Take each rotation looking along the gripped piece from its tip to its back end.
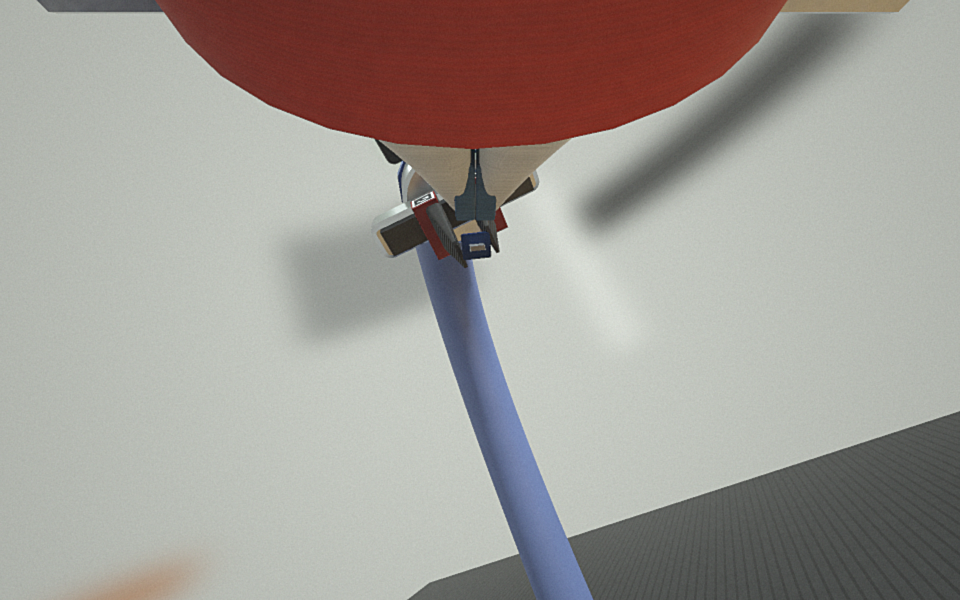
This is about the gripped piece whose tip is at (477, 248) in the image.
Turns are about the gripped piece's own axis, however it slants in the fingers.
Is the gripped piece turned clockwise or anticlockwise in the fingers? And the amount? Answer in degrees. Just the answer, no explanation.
clockwise, 19 degrees
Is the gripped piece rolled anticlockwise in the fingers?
no
